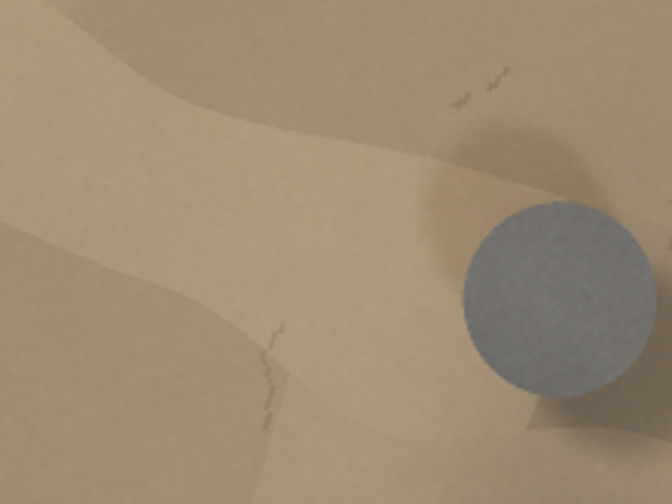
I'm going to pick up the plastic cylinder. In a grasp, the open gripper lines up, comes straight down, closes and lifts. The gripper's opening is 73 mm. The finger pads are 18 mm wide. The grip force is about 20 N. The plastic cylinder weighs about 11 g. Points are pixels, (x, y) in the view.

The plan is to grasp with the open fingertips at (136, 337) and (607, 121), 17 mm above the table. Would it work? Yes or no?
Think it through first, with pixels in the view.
Way in: clear.
The fingers overlap it by 3 mm from their tips.
They only catch its edge, so the first finger pushes it aside.
Answer: No
